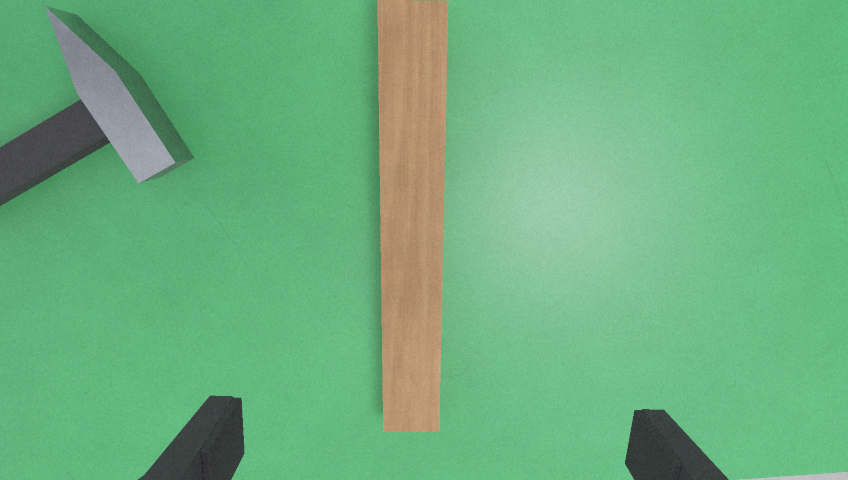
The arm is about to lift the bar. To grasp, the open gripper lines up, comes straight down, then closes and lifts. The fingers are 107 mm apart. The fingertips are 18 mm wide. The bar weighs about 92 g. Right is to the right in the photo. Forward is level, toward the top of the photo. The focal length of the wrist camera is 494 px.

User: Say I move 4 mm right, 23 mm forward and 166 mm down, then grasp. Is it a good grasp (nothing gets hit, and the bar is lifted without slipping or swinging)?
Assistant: Yes.

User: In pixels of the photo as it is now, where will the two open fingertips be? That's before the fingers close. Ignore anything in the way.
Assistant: [340, 214] and [522, 222]

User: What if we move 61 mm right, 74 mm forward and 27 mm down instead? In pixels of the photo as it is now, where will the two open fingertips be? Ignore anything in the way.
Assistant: [463, 142] and [822, 159]

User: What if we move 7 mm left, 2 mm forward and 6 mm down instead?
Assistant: [225, 405] and [596, 416]
